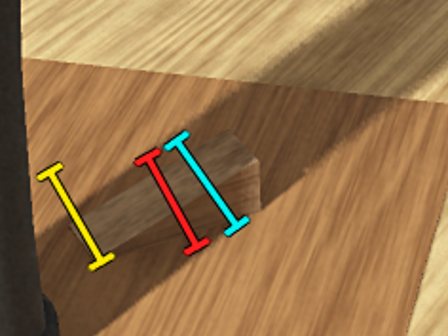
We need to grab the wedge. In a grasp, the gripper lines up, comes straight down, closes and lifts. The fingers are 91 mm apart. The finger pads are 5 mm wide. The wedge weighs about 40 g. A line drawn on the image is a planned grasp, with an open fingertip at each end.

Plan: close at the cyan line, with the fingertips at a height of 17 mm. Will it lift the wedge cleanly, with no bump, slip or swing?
Yes
